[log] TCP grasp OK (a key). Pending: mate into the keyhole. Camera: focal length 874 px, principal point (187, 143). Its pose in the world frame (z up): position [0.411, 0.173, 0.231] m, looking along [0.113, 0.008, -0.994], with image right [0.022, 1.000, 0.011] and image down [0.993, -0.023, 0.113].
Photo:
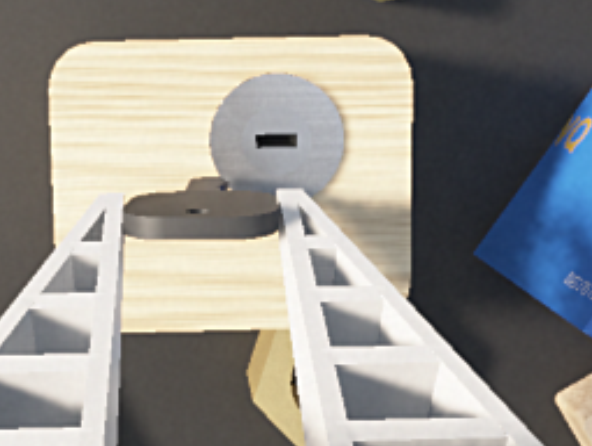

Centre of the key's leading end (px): (212, 182)
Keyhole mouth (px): (276, 140)
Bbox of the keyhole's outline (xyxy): [255, 133, 297, 148]
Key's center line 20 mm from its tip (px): (206, 199)
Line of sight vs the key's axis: 9°
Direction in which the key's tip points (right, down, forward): [0.08, -0.11, 0.99]
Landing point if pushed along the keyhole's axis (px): (211, 179)
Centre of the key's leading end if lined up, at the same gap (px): (279, 143)
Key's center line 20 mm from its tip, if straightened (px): (216, 200)

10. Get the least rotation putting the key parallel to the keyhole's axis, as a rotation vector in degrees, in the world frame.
[-5, 1, 0]

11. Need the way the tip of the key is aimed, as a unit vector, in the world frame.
[0.01, 0.09, -1.00]

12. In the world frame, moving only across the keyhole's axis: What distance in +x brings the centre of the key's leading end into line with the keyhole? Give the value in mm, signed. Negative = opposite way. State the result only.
-8

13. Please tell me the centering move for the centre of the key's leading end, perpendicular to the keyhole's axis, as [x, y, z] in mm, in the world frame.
[-7.7, 13.6, 0.0]

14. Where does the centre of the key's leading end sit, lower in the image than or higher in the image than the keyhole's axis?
Lower

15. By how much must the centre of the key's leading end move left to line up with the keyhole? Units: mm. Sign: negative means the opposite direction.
-13

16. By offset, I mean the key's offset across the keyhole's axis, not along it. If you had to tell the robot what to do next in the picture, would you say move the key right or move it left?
I'd say move it right.
